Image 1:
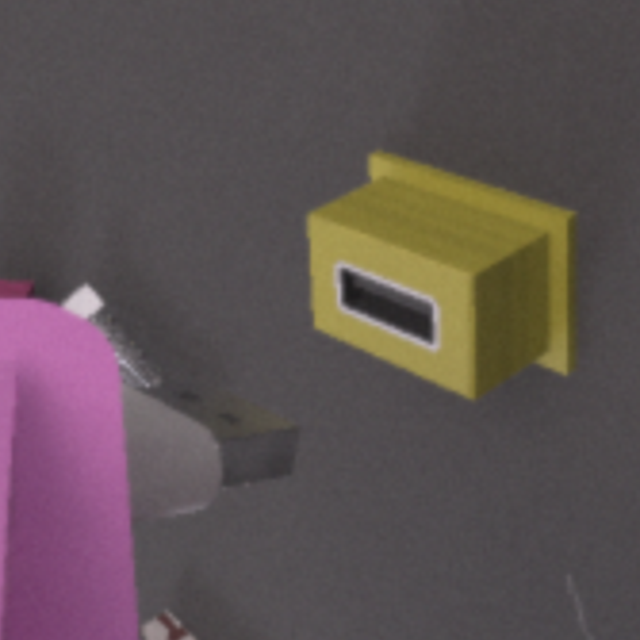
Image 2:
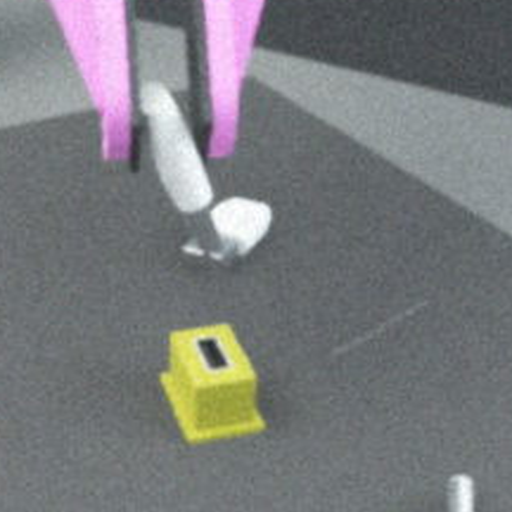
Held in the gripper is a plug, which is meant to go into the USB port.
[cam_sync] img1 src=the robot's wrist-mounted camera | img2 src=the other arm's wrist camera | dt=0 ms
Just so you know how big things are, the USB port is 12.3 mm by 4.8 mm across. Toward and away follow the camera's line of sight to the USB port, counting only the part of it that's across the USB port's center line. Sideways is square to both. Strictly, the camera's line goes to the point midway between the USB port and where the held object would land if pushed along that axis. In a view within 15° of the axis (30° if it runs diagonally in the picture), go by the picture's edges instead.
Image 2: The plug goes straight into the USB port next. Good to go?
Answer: Not yet. Tilt the plug's tail end 20° right and 5° away from the camera, pivoting on its tip. Shift the plug 1.6 mm right and 4.8 mm toward the camera. Then guide it straight in.
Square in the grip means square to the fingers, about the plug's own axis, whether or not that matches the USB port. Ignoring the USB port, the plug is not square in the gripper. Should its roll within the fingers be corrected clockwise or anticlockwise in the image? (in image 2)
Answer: Clockwise
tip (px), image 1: (247, 425)
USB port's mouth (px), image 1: (385, 304)
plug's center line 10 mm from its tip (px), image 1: (170, 437)
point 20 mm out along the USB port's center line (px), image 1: (249, 382)
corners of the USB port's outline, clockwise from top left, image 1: (339, 265), (433, 303), (434, 345), (341, 305)
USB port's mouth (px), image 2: (212, 353)
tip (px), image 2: (207, 240)
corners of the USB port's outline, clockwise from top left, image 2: (194, 340), (214, 337), (230, 367), (210, 370)
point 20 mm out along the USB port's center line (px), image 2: (214, 275)
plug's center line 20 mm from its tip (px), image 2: (175, 157)
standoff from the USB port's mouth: 25.3 mm
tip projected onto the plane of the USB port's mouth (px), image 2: (205, 341)
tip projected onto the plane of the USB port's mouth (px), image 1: (425, 320)
